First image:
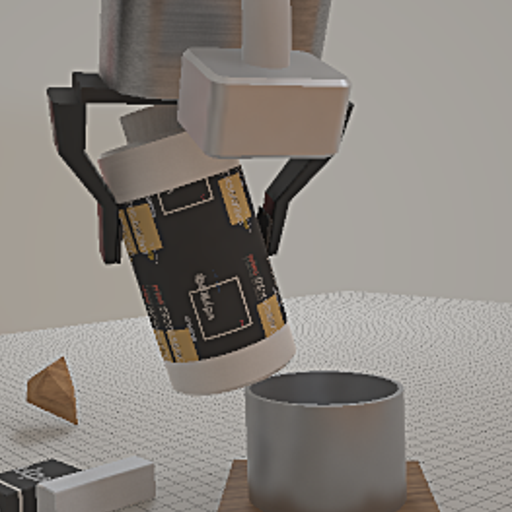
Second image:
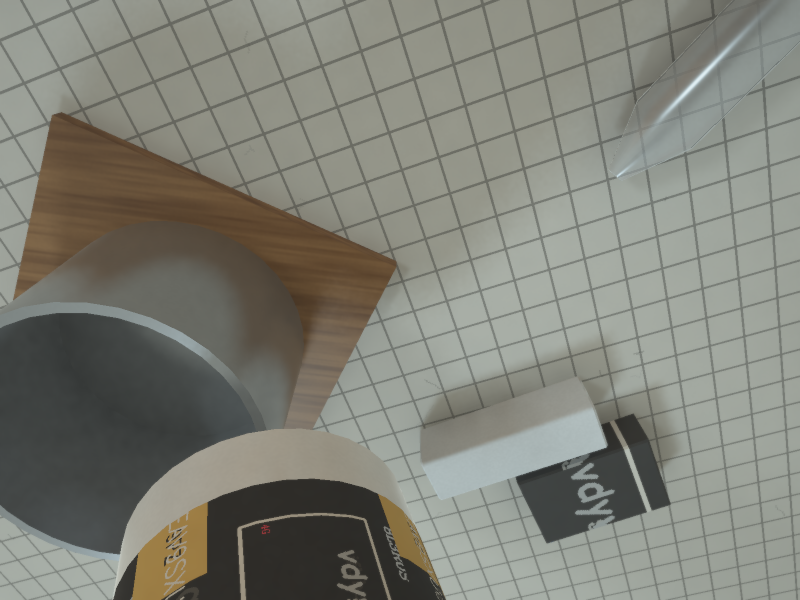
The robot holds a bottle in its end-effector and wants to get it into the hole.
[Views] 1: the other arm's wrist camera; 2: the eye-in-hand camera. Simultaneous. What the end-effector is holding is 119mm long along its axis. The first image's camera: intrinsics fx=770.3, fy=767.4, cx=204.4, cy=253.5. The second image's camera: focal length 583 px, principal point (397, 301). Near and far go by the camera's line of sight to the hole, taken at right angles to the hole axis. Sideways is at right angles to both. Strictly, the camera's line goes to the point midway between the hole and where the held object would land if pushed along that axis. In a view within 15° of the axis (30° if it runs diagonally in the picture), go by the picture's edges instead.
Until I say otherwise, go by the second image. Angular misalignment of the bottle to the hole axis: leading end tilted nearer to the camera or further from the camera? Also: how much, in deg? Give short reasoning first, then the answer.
Leading end at (271, 535)
10 mm back along its center line: (276, 574)
If it were straight, that would be at (261, 576)
The difference has a component of 4.7 px nearer to the camera
At about 3.66 px/mm, that's 4.7 / 3.66 = 1.3 mm
Its back end leans asin(1.3 / 10) = 7° that way, so its leading end points further from the camera
Final answer: Further, 7°

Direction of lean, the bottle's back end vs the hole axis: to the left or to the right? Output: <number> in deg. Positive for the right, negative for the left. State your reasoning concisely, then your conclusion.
Leading end at (271, 535)
10 mm back along its center line: (276, 574)
If it were straight, that would be at (261, 576)
The difference has a component of 12.5 px to the right
At about 5.07 px/mm, that's 12.5 / 5.07 = 2.5 mm
Its back end leans asin(2.5 / 10) = 14° that way, so its leading end points to the left
Final answer: 14

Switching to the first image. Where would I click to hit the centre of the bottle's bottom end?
(235, 369)

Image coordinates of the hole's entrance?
(323, 386)

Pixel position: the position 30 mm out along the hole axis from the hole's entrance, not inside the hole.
(321, 318)

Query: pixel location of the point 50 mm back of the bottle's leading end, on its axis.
(201, 263)

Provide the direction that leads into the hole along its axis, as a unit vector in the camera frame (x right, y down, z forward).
[0.04, 1.00, 0.05]

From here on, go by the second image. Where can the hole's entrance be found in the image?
(108, 448)

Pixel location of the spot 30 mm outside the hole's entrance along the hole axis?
(25, 570)

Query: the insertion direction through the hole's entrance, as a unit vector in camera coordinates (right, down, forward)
[0.00, -0.44, 0.90]

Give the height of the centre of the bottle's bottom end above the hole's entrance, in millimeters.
7.6 mm

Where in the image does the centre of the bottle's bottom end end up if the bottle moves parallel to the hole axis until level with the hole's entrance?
(278, 507)

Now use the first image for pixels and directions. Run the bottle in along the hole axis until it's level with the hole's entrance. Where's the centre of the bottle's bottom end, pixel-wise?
(235, 386)

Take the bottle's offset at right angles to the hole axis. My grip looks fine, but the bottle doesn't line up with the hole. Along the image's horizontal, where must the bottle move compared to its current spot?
To the right of it.

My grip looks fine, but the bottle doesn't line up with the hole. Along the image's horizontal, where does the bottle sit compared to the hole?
To the left of it.
